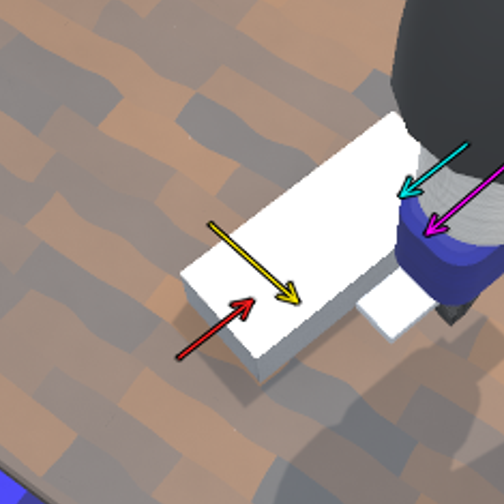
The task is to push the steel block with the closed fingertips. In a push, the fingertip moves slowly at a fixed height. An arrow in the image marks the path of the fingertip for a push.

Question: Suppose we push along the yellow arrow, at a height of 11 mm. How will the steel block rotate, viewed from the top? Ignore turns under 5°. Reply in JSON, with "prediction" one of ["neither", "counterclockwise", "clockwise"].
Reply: {"prediction": "counterclockwise"}
